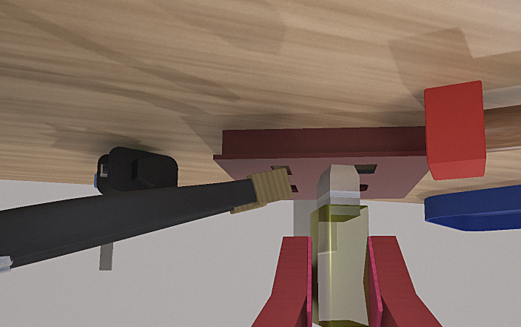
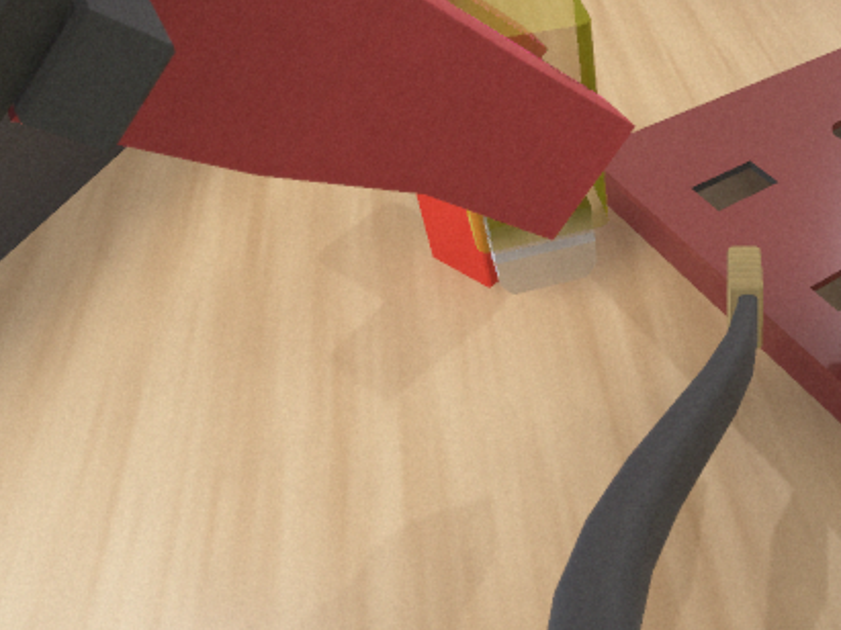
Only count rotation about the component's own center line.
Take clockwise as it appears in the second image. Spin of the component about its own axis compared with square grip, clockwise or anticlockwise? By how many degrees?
clockwise, 14°
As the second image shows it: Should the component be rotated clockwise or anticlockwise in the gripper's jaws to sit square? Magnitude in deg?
anticlockwise, 14°
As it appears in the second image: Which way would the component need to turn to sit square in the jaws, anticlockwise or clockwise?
anticlockwise
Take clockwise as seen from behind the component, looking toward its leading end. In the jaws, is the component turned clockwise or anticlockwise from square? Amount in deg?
clockwise, 14°
